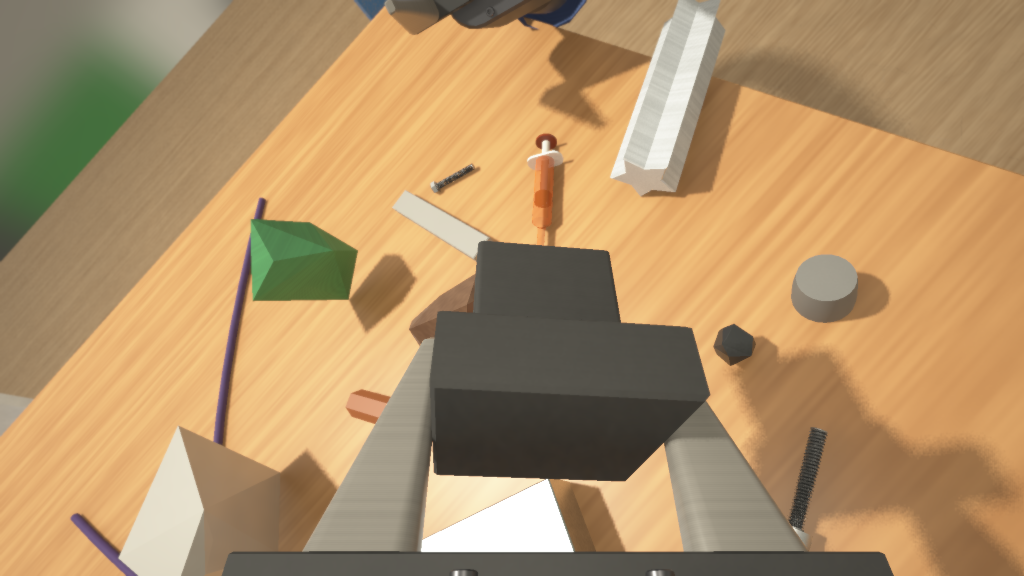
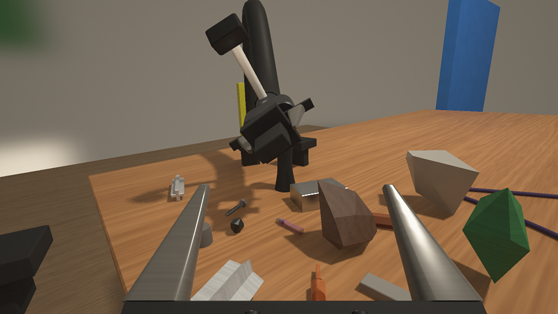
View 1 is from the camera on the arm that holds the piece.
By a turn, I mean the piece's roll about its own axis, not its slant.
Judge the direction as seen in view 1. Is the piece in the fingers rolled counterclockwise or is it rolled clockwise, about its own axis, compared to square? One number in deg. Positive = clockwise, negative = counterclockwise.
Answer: +7

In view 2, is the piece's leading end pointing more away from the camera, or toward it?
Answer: toward
